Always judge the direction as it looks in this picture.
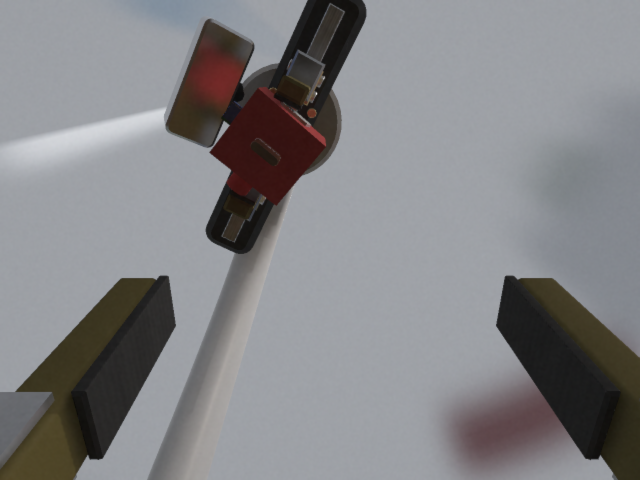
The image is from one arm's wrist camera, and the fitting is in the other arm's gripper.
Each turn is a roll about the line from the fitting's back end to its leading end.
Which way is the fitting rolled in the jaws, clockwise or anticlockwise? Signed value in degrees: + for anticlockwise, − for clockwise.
-13

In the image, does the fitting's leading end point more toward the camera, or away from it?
toward
